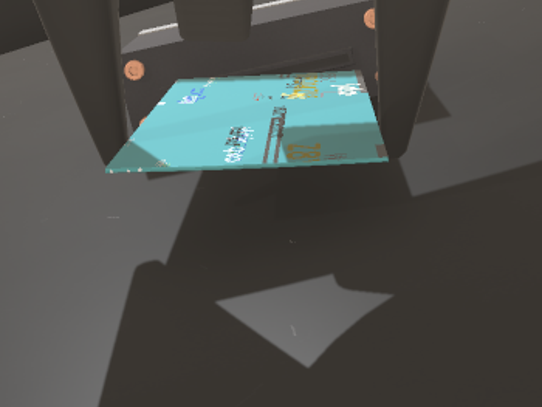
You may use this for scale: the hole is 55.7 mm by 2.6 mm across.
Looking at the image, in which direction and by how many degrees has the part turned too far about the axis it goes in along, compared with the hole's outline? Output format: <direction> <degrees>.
clockwise 9
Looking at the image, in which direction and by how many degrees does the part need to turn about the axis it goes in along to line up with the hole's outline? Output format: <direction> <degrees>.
counterclockwise 9
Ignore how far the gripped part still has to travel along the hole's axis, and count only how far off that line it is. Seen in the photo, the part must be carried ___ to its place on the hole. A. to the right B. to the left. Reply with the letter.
B
